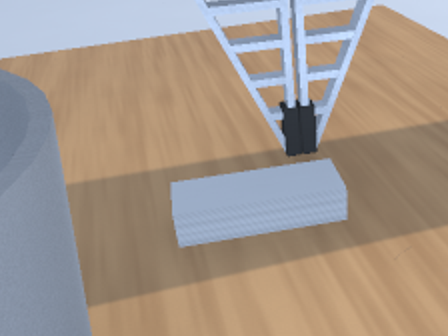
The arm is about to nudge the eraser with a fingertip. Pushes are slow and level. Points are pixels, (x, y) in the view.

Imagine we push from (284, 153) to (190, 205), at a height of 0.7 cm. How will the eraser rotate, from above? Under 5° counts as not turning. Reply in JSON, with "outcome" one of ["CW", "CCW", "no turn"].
{"outcome": "CCW"}
